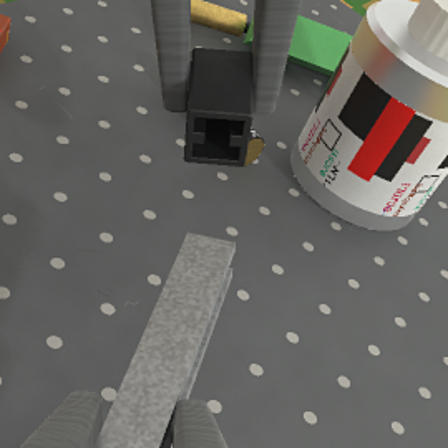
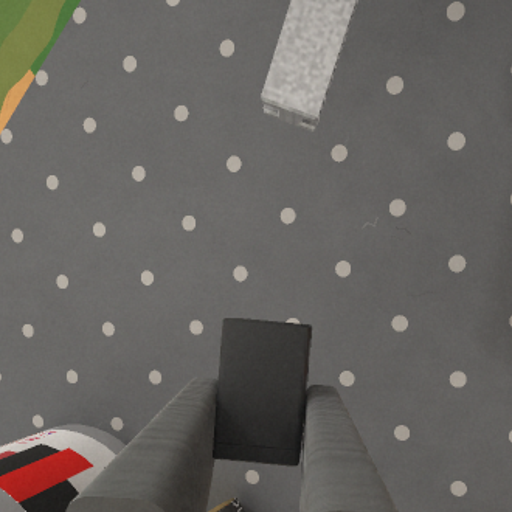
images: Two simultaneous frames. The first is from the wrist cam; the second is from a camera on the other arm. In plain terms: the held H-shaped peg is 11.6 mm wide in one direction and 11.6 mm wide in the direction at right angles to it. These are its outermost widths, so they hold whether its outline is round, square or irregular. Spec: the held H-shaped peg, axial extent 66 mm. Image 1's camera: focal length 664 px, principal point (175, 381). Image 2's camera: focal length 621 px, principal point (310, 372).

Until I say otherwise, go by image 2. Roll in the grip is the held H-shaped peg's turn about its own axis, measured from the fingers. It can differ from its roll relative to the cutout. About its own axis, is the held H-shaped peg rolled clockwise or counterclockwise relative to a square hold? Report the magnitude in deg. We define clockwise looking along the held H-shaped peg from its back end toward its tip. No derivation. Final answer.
counterclockwise, 3°

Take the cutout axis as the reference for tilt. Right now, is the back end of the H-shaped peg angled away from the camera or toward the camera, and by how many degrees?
Toward the camera, 4 degrees

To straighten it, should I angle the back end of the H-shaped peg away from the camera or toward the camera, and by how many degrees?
Away from the camera, 4 degrees

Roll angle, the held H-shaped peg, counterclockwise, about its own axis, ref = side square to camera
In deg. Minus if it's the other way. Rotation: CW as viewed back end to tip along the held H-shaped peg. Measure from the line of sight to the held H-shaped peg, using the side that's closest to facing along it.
-5

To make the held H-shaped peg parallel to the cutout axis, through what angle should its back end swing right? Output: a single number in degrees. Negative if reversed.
-14

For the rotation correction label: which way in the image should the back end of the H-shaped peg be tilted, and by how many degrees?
Left, 14°
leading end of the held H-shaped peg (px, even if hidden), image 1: (210, 253)
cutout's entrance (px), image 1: (217, 140)
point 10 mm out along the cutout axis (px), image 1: (215, 165)
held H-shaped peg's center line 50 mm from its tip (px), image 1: (144, 422)
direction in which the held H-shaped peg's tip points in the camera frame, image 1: [0.30, -0.78, 0.55]
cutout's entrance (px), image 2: (270, 321)
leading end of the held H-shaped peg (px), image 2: (288, 117)
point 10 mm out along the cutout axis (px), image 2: (274, 273)
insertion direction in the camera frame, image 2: [-0.09, 0.99, 0.09]
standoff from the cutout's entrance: 41.5 mm
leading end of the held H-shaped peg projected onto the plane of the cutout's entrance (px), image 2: (271, 321)
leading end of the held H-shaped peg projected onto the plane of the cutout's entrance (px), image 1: (216, 140)

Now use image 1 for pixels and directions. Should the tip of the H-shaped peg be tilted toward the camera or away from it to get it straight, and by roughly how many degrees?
Toward the camera, 4°

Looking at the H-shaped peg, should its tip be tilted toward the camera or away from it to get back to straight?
toward
